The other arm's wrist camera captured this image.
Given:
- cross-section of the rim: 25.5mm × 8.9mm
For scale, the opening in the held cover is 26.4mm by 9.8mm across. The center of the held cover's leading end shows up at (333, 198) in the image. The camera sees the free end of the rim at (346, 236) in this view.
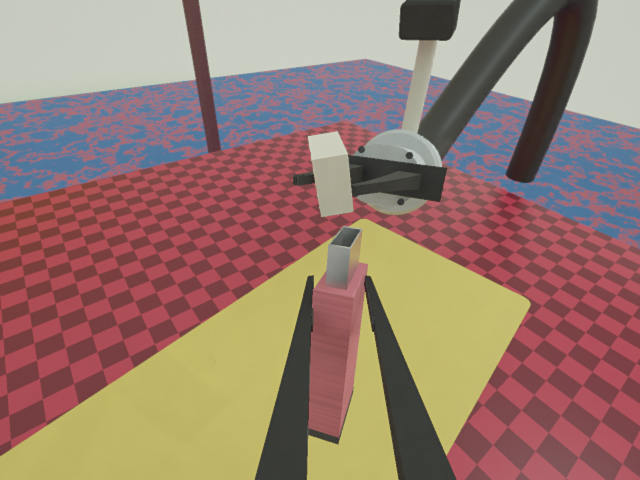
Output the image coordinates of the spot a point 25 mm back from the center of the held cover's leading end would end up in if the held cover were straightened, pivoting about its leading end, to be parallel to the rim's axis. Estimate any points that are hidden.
(337, 141)
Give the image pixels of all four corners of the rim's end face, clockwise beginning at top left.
(343, 225), (362, 228), (350, 248), (328, 245)
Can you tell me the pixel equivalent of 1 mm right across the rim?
2.4
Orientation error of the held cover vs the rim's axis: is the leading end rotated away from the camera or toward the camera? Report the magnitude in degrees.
away, 13.3°
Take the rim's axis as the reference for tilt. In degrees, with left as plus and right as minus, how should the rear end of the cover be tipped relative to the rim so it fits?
-10.2°
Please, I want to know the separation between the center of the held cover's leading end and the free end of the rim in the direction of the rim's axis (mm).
11.9 mm
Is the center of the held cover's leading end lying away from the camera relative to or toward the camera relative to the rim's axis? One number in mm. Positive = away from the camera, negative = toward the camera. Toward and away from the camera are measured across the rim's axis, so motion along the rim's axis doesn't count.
15.0
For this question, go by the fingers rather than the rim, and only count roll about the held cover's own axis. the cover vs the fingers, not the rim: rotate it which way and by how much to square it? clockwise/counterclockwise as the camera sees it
clockwise, 28.3°
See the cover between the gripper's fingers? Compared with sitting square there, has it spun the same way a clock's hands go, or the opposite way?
It has spun the opposite way to a clock's hands, by 28.3°.
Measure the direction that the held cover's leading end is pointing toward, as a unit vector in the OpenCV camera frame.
[0.14, 0.82, 0.55]
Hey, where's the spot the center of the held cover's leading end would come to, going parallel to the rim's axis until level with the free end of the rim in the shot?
(331, 223)
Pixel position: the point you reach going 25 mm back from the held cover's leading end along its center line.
(326, 144)
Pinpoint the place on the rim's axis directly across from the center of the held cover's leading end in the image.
(349, 209)
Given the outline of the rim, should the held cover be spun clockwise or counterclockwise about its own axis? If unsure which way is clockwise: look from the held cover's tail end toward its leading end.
clockwise
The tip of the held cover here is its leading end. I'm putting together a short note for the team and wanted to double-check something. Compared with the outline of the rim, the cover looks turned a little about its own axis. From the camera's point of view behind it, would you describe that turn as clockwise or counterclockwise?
Counterclockwise
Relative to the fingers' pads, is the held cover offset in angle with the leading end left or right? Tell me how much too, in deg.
right, 6.5°
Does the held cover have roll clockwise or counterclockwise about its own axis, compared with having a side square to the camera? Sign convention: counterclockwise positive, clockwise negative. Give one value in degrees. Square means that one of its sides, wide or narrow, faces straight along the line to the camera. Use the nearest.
3.4
